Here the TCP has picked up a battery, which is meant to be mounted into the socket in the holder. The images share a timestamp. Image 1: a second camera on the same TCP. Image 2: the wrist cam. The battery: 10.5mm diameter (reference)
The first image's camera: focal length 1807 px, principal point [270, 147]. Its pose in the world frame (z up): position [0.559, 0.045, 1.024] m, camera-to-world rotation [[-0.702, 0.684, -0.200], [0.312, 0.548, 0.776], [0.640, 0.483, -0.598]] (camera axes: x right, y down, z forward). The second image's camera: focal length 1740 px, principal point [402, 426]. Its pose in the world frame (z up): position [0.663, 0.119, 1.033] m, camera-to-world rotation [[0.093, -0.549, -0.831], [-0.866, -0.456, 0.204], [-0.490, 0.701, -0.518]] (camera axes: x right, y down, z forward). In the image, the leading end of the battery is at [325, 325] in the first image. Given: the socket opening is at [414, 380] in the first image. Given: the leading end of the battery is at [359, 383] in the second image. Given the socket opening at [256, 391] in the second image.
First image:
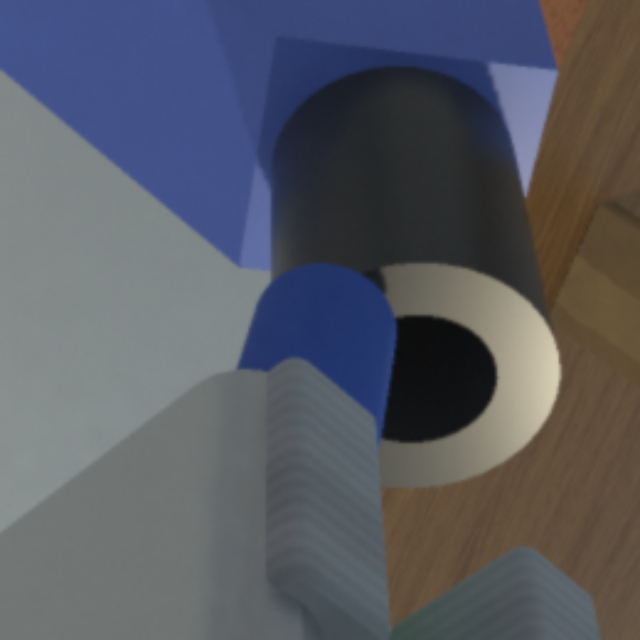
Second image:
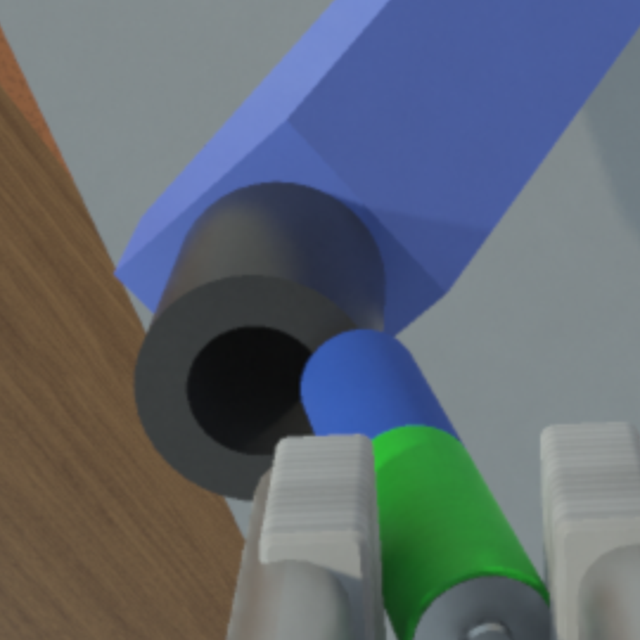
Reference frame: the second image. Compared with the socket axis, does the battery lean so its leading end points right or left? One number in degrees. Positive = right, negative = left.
-12
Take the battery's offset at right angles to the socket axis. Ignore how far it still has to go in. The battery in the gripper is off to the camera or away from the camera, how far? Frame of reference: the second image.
To the camera, 2.7 mm.
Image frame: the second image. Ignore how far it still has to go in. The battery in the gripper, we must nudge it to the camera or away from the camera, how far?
Away from the camera, 2.7 mm.
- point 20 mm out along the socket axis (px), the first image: [435, 574]
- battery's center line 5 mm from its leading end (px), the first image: [317, 359]
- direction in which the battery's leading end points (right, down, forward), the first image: [0.14, -0.38, 0.91]
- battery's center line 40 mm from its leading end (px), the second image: [469, 610]
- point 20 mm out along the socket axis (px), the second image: [235, 491]
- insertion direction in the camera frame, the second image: [0.01, -0.41, 0.91]
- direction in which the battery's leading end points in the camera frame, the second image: [-0.21, -0.40, 0.89]
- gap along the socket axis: 1.2 mm
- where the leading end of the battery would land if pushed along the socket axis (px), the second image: [359, 378]
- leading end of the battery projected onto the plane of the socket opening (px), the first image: [324, 315]
